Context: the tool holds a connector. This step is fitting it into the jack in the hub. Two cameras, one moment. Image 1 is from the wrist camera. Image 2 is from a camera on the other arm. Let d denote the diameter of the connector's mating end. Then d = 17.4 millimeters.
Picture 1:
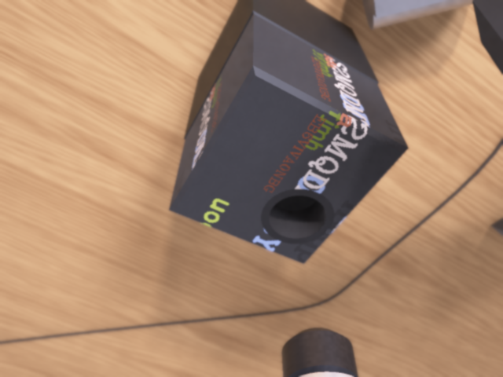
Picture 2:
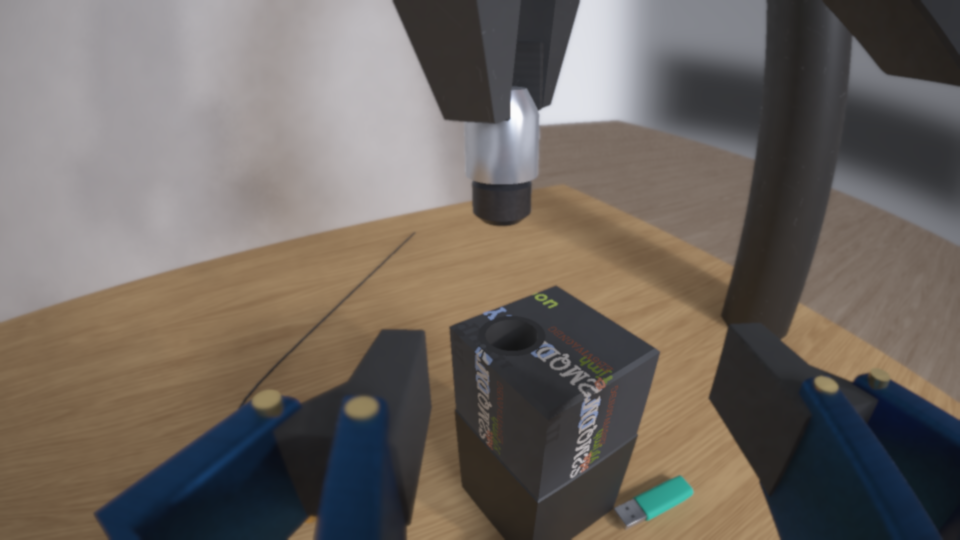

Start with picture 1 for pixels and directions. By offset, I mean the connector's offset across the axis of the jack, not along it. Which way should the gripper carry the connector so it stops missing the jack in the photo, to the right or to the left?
It should carry it to the left.

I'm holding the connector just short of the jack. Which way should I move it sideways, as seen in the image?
Left.

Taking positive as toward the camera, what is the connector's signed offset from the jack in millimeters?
-3 mm

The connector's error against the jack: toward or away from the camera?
Away

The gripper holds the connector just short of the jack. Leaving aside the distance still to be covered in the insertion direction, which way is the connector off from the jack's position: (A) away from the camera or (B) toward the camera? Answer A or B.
A
